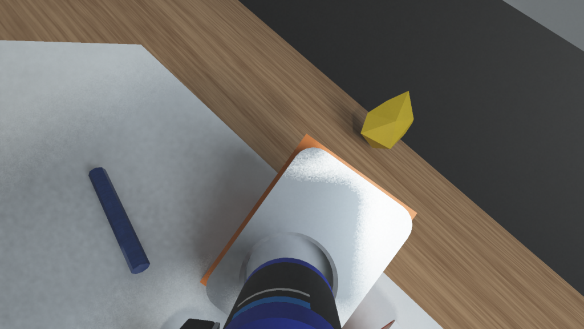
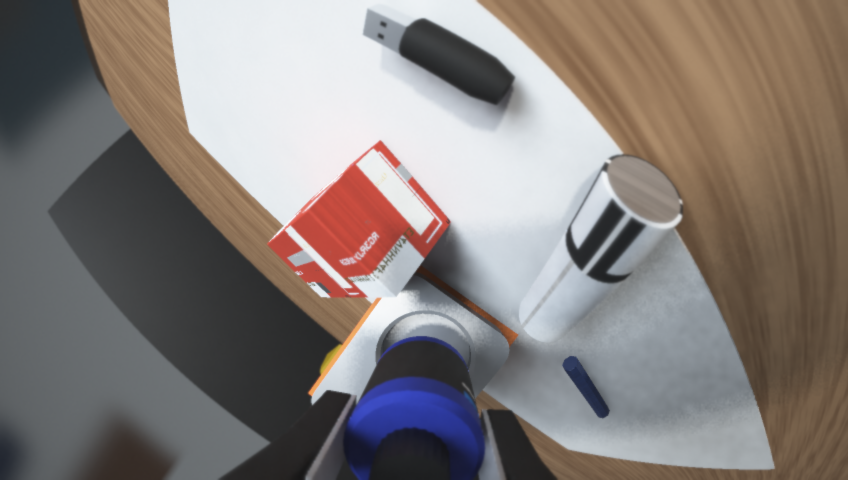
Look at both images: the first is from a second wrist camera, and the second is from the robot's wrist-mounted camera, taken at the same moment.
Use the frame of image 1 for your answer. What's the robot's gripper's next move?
It's lined up and straight, so guide it straight in.
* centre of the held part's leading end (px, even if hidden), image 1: (287,303)
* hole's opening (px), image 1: (288,281)
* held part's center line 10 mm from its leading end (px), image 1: (285,314)
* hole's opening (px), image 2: (425,359)
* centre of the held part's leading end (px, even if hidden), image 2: (422,378)
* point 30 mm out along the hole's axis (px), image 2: (422,384)
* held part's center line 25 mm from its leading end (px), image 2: (418,407)
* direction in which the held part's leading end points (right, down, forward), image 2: [0.04, 0.00, 1.00]
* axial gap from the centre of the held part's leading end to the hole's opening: 24 mm
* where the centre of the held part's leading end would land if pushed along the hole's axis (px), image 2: (424,359)
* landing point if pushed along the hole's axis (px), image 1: (289,281)

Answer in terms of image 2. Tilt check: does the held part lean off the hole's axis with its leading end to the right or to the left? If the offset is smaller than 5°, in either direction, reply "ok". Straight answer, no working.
ok
